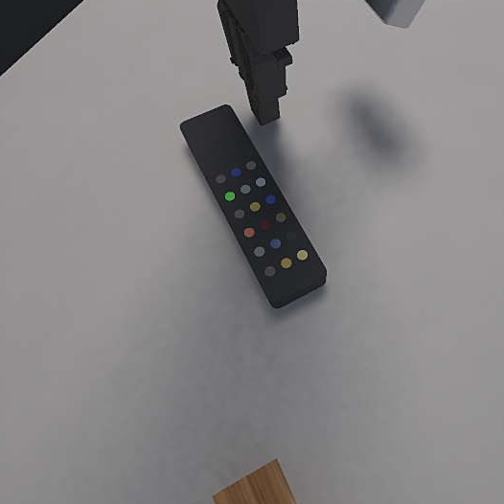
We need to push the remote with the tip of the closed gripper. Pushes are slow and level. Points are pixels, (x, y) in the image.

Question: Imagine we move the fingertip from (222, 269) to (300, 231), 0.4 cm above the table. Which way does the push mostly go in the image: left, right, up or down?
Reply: right

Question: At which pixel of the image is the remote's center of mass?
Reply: (249, 199)

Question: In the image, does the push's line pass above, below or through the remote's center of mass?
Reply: Below it

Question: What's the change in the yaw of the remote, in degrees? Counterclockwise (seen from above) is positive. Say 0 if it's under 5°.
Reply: 32
